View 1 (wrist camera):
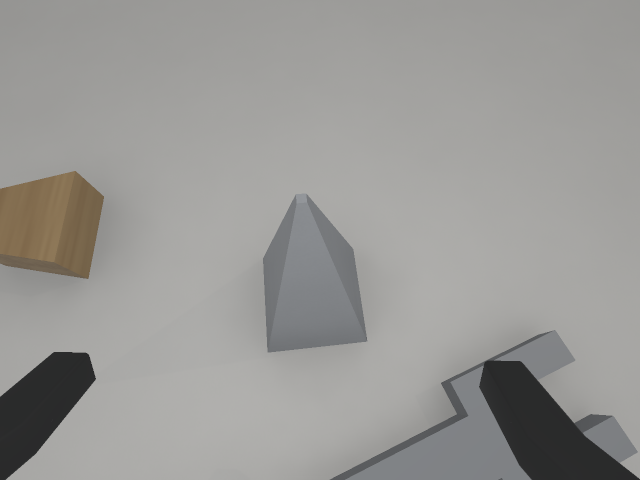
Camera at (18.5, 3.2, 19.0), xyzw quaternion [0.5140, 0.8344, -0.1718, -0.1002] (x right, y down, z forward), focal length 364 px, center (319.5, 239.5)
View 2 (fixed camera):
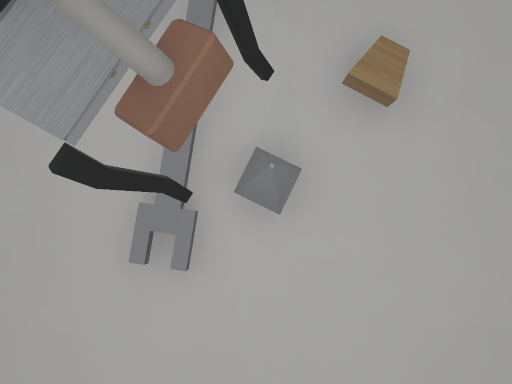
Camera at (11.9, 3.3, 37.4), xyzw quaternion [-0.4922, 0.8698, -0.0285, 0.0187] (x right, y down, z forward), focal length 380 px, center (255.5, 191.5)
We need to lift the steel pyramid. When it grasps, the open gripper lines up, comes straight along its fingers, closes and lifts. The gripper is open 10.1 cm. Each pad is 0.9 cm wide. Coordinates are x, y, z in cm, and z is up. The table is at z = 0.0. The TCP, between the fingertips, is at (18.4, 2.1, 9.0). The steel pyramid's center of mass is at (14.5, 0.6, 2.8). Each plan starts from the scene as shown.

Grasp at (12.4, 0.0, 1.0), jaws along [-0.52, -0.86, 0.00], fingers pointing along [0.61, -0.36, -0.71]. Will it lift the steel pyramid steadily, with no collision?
No

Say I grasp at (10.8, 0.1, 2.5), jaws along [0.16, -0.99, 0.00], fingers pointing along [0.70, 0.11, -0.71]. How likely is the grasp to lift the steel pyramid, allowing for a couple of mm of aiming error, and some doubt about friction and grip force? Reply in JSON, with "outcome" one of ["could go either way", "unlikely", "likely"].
{"outcome": "unlikely"}

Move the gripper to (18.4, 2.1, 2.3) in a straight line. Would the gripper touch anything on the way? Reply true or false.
false

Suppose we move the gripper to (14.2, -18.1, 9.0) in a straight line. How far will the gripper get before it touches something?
About 5.7 cm

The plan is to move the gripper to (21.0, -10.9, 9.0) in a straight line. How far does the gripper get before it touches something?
All the way

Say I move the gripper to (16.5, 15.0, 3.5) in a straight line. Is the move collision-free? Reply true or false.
true
